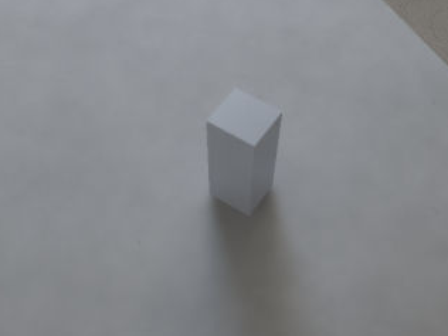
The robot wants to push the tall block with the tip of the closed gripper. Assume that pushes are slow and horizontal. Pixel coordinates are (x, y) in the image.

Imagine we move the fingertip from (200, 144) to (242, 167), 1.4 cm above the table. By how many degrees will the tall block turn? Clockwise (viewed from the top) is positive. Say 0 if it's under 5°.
40
